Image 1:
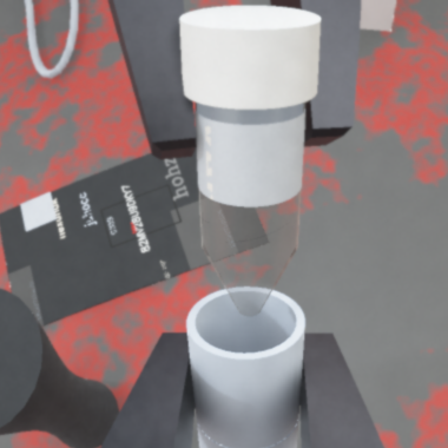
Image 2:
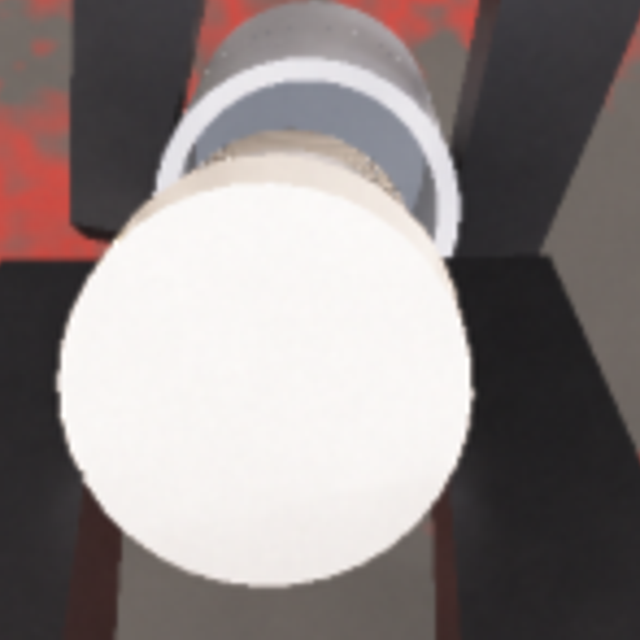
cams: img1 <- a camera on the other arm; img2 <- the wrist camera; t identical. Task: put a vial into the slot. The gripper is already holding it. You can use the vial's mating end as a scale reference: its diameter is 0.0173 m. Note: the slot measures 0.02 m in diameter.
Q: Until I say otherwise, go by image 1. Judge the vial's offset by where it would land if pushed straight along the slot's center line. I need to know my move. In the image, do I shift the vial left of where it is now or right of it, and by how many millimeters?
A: Left of it, 0.8 mm

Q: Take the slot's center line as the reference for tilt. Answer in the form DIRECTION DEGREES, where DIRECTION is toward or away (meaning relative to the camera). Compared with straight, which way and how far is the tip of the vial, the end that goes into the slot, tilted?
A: away 2

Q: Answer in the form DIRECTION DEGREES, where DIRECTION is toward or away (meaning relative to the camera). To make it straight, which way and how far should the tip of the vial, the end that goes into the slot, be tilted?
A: toward 2

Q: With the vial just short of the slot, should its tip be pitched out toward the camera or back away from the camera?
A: Out toward the camera
